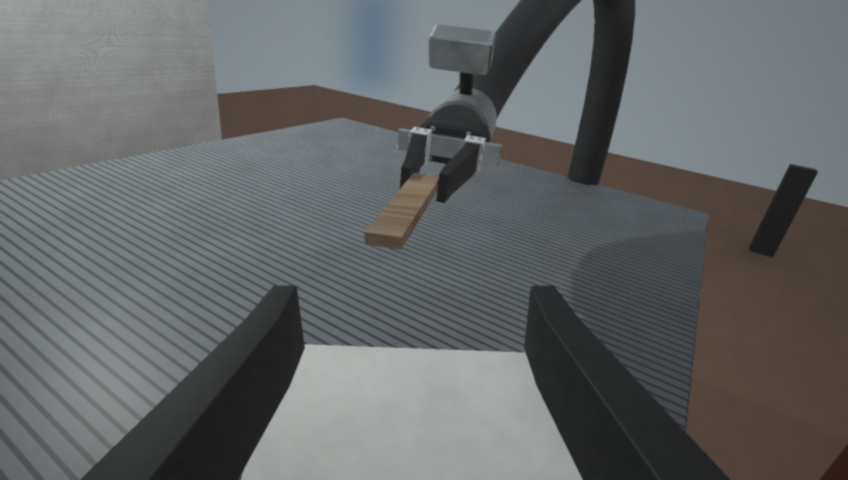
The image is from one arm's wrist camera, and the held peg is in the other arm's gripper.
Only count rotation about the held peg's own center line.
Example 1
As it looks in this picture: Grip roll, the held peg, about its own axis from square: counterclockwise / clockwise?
counterclockwise
